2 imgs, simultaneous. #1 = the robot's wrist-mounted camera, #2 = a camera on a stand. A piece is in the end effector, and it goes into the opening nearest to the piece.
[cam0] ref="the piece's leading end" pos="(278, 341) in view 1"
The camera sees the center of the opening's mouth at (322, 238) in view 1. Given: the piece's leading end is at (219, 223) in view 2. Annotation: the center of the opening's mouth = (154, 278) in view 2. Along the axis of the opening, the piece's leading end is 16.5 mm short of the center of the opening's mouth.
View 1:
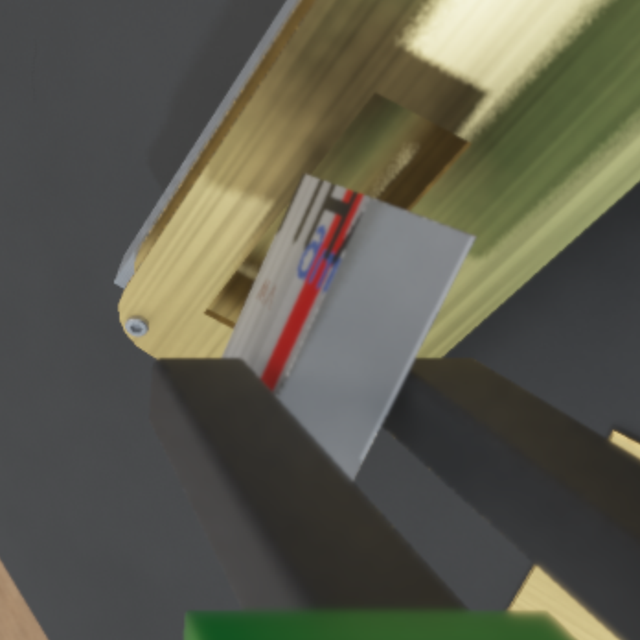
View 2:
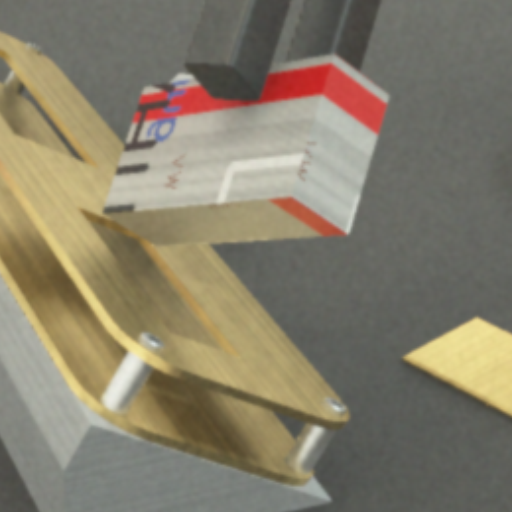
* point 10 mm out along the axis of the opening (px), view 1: (314, 277)
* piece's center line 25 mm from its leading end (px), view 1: (333, 391)
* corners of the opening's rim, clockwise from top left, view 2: (77, 206), (141, 231), (241, 357), (170, 332)
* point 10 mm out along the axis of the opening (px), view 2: (181, 232)
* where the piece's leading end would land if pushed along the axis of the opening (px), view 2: (173, 301)
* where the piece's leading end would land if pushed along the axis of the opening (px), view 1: (292, 275)

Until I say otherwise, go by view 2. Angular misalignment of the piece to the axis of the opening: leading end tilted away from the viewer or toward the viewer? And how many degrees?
toward, 32.5 degrees

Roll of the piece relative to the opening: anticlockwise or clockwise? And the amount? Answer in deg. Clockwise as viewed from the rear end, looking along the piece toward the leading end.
anticlockwise, 5.0 degrees

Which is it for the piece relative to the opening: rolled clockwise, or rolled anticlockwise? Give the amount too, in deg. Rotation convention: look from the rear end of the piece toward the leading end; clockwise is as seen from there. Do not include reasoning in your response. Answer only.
anticlockwise, 5.0 degrees

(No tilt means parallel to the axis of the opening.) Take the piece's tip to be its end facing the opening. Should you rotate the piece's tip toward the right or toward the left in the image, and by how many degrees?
Toward the left, 11.9°

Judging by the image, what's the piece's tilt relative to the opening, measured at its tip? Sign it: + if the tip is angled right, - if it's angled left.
11.9°

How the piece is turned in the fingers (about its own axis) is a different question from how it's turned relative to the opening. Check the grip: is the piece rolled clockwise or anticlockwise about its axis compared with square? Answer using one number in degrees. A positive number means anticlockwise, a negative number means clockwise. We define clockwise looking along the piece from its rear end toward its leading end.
-19.3

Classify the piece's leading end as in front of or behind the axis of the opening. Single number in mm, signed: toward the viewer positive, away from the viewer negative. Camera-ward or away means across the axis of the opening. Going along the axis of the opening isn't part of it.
7.2

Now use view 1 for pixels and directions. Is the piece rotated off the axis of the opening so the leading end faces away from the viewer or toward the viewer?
away

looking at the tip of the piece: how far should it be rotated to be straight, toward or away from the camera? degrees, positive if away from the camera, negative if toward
-29.1°

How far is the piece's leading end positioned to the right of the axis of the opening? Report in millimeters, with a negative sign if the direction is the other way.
-3.4

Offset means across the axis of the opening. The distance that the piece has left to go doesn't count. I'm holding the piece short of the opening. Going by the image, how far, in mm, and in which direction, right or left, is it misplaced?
3.4 mm, left
